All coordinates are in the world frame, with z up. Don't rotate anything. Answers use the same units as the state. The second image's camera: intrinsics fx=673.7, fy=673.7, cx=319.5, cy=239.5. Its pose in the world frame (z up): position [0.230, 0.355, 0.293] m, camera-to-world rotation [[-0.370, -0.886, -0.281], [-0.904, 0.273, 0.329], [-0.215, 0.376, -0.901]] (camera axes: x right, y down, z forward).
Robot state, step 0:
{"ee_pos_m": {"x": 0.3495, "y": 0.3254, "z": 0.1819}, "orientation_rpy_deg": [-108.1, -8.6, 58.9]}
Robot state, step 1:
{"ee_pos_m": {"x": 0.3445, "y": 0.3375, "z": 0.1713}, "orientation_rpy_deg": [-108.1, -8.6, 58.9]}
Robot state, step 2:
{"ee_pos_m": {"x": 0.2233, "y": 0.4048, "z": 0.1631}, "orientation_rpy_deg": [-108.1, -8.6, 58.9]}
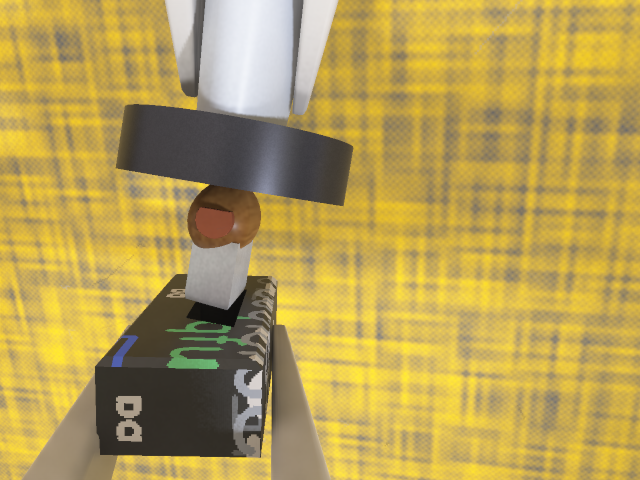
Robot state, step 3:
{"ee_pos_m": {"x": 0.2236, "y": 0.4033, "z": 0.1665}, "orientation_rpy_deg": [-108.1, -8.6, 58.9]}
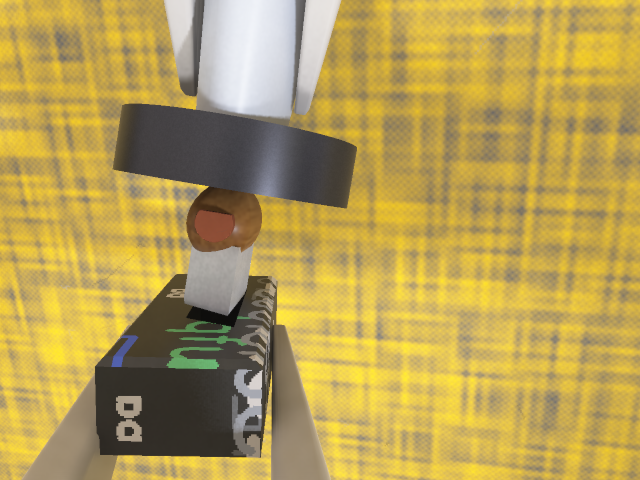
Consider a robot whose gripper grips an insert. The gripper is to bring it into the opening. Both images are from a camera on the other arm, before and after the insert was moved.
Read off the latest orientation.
[-108.1, -8.6, 58.9]
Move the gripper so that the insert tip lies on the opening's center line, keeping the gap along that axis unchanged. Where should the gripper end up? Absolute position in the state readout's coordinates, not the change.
{"x": 0.2231, "y": 0.4044, "z": 0.1629}
